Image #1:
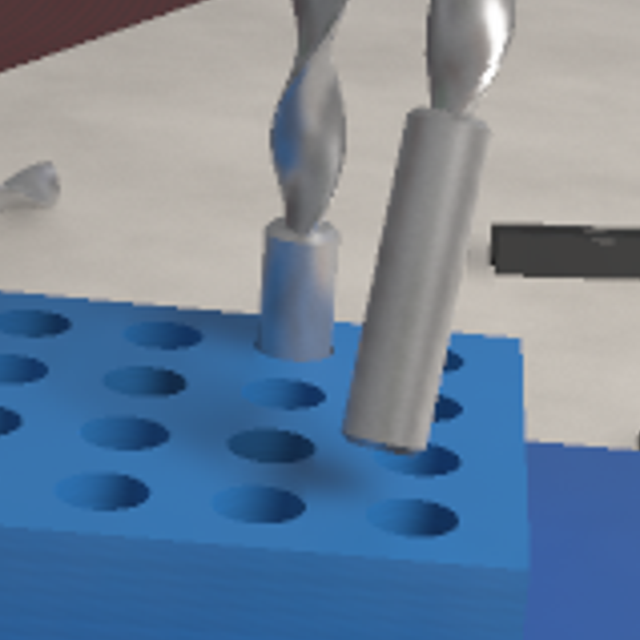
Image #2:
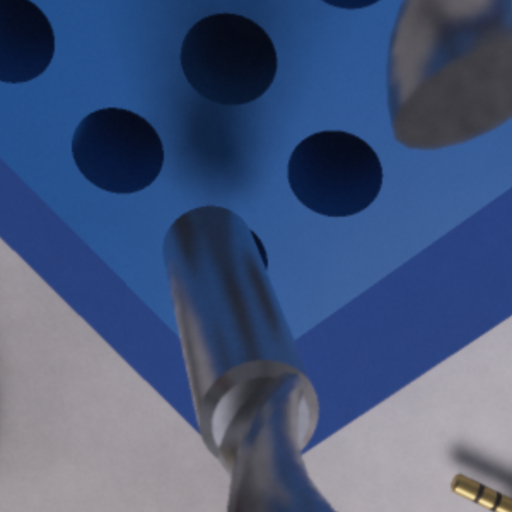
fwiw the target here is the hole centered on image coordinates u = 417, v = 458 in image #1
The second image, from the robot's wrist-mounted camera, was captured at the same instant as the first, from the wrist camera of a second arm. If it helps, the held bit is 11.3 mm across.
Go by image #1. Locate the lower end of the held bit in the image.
[381, 448]
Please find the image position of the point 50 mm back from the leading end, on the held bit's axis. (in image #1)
[461, 67]
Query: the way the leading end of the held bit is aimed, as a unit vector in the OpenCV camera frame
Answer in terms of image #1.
[-0.21, 0.98, 0.06]
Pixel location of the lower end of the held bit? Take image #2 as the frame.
[207, 245]
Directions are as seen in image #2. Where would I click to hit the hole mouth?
[334, 174]
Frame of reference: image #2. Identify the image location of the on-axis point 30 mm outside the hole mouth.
[303, 298]
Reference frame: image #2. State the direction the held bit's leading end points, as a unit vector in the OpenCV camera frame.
[-0.19, -0.25, 0.95]
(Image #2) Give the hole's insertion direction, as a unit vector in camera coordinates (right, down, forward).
[0.13, -0.37, 0.92]
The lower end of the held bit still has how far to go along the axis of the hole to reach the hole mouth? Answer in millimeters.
7.6 mm
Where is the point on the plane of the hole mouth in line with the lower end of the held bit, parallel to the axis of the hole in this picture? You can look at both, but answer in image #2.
[218, 217]
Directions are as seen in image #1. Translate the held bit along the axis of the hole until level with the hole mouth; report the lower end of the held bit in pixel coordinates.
[377, 502]
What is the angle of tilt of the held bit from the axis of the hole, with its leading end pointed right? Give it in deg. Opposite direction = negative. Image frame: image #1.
-7
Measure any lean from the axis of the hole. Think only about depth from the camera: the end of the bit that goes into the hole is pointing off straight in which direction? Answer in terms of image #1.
Toward the camera
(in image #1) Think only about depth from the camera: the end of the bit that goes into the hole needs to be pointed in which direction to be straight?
Away from the camera
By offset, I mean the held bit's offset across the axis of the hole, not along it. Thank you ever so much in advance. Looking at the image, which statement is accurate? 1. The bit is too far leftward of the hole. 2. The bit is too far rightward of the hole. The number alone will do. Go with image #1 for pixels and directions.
1
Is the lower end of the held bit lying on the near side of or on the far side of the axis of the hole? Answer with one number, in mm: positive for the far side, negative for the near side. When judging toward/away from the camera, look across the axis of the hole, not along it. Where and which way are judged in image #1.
-15.9
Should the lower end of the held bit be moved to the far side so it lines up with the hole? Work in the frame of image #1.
Yes
